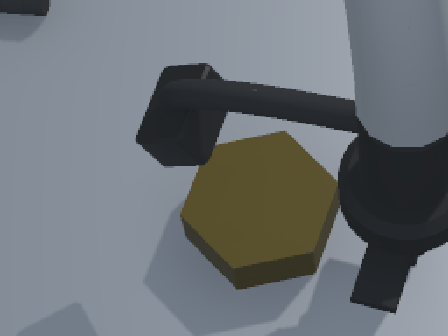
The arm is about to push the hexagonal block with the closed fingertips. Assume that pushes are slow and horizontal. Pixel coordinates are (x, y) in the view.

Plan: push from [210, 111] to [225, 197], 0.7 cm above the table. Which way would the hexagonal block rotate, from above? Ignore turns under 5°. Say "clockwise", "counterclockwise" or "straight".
counterclockwise

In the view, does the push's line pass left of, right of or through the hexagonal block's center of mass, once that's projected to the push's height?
Left of it

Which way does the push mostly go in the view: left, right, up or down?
down
